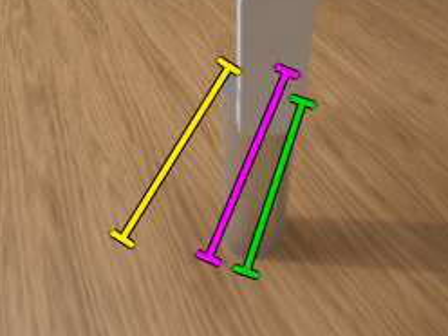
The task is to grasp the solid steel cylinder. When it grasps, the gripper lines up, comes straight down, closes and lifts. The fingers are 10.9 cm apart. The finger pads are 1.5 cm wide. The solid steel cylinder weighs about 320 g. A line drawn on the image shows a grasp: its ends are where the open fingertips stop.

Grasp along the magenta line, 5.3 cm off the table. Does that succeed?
Yes.
